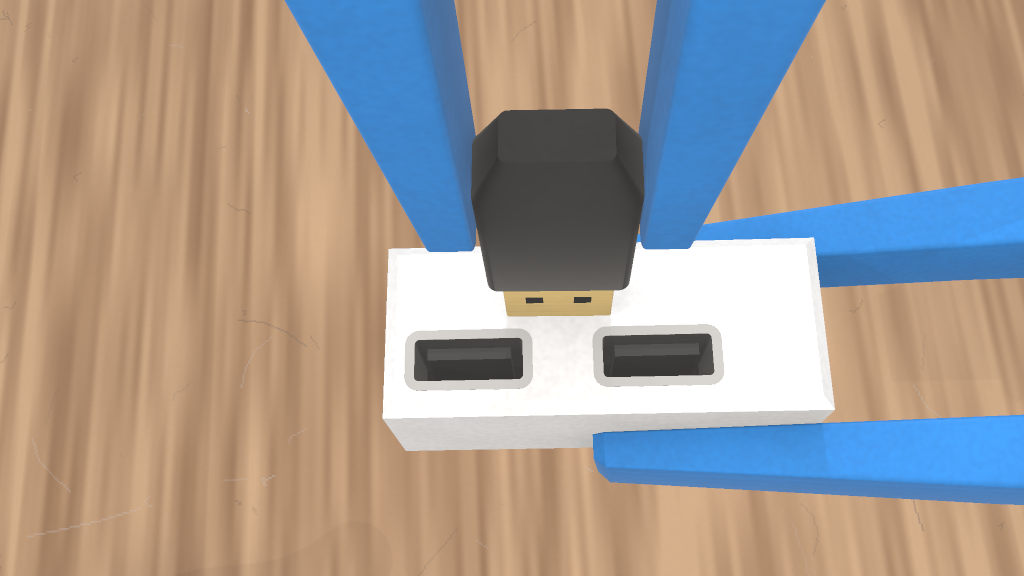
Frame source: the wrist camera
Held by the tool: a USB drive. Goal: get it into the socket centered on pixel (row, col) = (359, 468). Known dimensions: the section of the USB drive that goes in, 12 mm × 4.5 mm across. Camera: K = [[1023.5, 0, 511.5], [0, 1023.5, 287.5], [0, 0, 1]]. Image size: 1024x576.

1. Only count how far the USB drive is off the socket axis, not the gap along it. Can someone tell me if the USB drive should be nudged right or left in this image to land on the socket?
It should be nudged left.
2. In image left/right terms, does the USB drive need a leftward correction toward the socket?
Yes
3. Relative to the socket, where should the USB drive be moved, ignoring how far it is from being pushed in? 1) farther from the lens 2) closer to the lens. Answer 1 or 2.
2
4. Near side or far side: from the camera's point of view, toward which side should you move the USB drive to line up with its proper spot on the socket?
Near side
